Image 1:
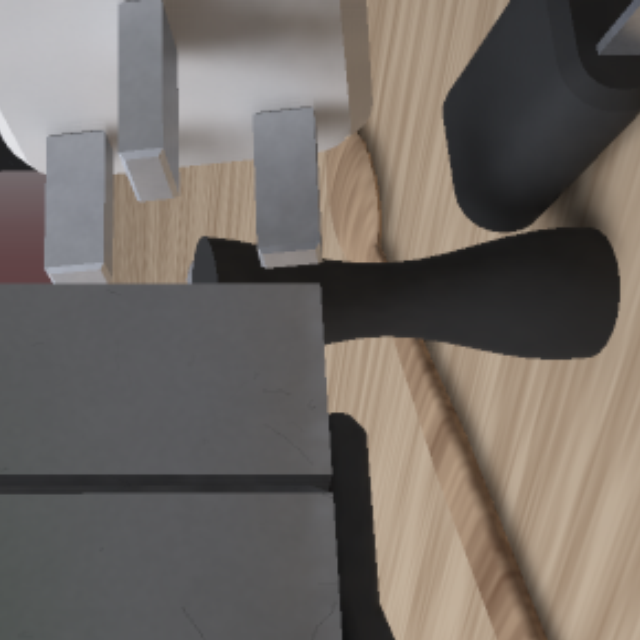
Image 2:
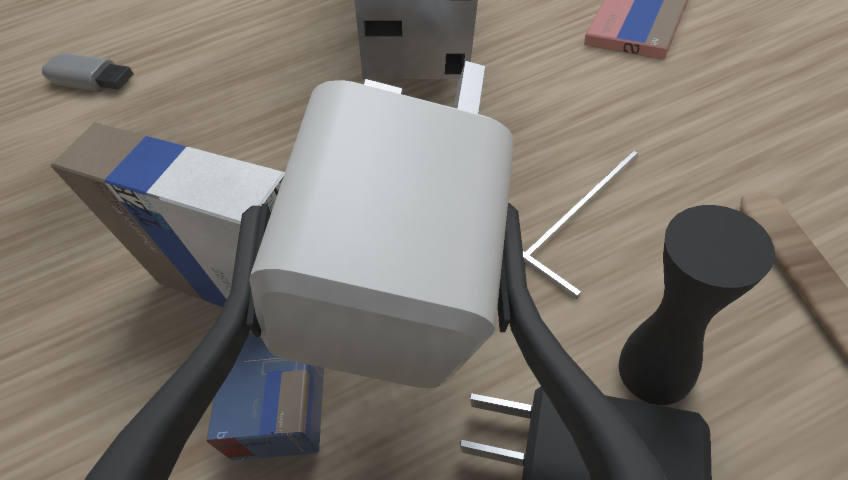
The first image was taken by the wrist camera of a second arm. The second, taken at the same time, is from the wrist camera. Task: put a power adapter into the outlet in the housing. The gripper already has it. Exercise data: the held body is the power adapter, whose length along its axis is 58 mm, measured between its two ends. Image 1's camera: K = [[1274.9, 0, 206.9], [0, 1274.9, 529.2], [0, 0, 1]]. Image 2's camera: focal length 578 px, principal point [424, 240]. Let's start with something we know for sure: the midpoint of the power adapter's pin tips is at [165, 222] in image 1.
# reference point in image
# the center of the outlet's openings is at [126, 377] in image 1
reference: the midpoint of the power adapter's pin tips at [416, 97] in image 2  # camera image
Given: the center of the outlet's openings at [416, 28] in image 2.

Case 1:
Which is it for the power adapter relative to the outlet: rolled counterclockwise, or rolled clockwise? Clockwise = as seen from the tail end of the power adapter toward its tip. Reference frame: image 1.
Clockwise

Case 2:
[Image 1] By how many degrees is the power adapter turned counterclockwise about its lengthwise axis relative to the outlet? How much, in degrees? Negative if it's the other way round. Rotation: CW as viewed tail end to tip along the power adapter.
-10.1

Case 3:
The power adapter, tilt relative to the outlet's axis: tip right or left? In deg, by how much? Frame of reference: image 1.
Right, 1.0 degrees

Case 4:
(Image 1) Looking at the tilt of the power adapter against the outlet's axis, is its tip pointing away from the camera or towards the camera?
Away

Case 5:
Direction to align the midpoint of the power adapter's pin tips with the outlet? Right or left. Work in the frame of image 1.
Left

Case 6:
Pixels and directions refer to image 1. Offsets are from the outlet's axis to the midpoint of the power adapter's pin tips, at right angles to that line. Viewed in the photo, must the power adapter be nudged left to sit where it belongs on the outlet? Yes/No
Yes
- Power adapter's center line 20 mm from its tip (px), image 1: [163, 43]
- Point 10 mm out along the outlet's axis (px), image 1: [128, 286]
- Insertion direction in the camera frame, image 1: [0.01, 0.89, -0.45]
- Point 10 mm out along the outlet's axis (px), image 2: [416, 60]
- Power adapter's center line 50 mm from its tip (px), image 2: [370, 306]
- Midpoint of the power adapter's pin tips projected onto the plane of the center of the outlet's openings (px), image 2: [415, 39]
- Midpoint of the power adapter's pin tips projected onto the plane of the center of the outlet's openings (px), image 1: [164, 376]

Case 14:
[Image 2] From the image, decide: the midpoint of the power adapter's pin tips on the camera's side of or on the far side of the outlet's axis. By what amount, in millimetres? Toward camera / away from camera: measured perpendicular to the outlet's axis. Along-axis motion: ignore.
Far side, 3.4 mm

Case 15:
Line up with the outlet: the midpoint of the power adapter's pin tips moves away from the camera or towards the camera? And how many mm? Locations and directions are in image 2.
Towards, 3.4 mm

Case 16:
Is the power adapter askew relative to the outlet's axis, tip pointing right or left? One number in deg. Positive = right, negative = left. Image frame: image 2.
10.3

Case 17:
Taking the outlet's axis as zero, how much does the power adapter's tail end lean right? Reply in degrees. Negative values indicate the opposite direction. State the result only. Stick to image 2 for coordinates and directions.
-10.3
